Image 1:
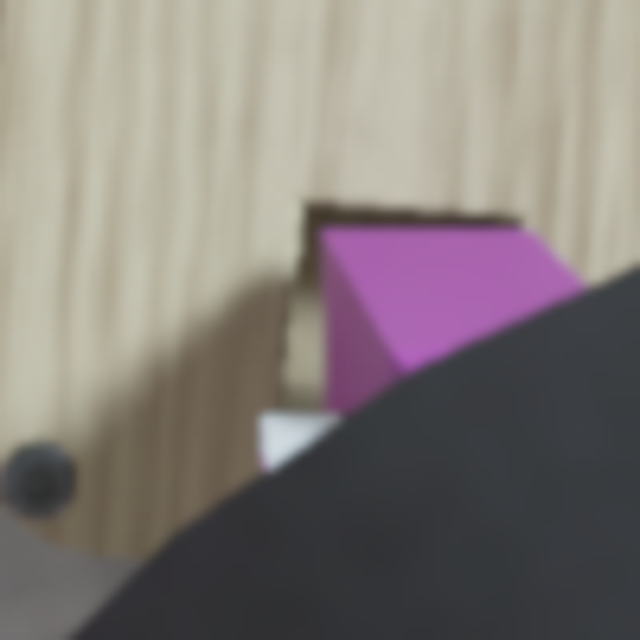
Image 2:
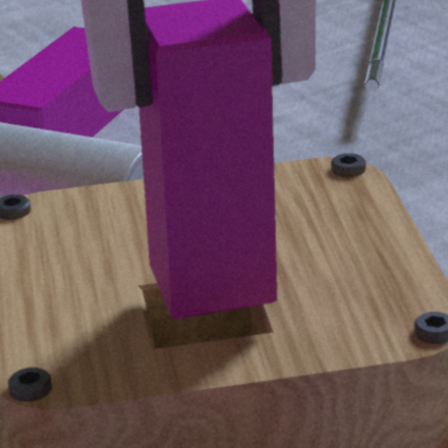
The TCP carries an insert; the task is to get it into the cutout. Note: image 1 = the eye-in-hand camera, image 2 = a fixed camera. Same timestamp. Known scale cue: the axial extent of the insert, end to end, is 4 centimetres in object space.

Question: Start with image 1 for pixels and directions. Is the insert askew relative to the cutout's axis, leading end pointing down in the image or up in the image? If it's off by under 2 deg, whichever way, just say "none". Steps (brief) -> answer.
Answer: Leading end at (424, 331)
10 mm back along its center line: (445, 362)
If it were straight, that would be at (443, 362)
The difference has a component of 0.2 px down in the image
At about 14.49 px/mm, that's 0.2 / 14.49 = 0.0 mm
Its back end leans asin(0.0 / 10) = 0° that way
Final answer: none
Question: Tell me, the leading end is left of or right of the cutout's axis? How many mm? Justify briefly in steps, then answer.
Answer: Leading end at (424, 331), cutout at (399, 320)
Gap along the axis ≈ 3.4 mm
Pushed straight in, it lands at (419, 321)
Its miss has a component of 19.8 px right
Scale that way ≈ 13.81 px/mm
Offset = 19.8 / 13.81 = 1.4 mm
Final answer: 1.4 mm right
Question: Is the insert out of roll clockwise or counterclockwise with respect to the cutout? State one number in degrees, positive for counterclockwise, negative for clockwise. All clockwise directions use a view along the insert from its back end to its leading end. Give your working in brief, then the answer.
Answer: Across its leading end, its midline runs from (330, 332) to (519, 330)
Matched to the cutout, that would run from (331, 324) to (518, 338)
So it's rolled about 5° counterclockwise
Final answer: 5
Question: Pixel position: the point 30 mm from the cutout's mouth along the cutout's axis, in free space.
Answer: (454, 419)
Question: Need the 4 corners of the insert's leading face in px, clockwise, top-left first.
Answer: (331, 239), (520, 237), (517, 423), (330, 424)
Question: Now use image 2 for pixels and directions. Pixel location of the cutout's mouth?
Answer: (203, 308)
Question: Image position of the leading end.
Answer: (212, 286)
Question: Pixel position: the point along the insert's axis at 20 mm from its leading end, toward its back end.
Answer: (206, 159)
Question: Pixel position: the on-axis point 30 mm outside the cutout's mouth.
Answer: (190, 116)
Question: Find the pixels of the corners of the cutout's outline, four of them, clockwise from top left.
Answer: (141, 287), (248, 273), (268, 330), (155, 346)
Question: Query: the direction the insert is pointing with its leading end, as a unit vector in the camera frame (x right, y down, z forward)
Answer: [0.04, 0.89, 0.45]
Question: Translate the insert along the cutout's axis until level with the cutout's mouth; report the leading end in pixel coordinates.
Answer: (213, 307)
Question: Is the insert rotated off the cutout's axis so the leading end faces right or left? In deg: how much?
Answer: 1 deg left
